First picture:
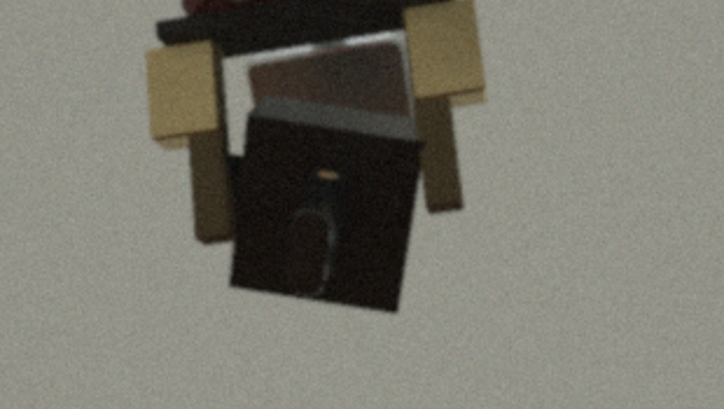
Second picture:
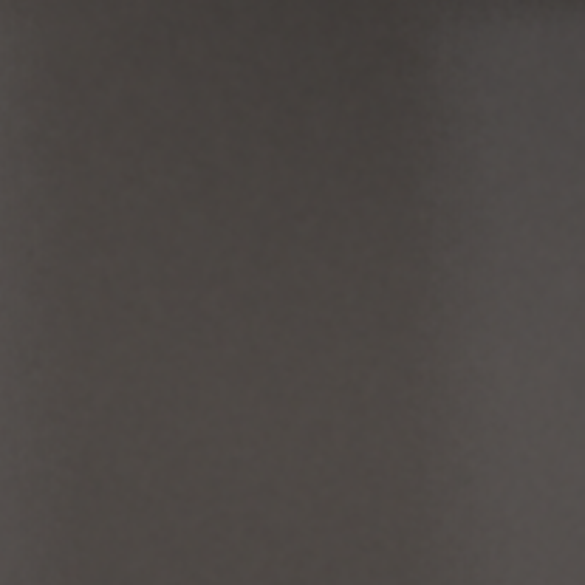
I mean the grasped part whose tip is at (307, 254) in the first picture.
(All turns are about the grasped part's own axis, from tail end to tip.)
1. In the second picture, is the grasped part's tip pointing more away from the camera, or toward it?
Away
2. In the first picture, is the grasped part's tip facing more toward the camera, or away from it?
Toward
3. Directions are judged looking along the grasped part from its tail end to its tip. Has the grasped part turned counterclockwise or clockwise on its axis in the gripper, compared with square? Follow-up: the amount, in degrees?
Counterclockwise, 17°
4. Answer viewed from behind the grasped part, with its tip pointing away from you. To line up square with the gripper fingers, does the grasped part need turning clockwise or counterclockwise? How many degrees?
Clockwise, 17°
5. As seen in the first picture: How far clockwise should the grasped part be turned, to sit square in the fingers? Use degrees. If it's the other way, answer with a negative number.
-17
